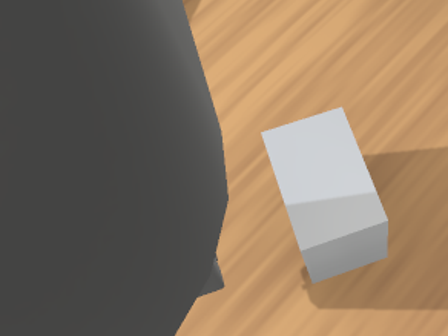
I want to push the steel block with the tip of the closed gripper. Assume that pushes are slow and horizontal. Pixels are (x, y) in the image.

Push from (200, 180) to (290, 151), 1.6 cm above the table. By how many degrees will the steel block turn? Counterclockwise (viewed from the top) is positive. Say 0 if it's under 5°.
-28
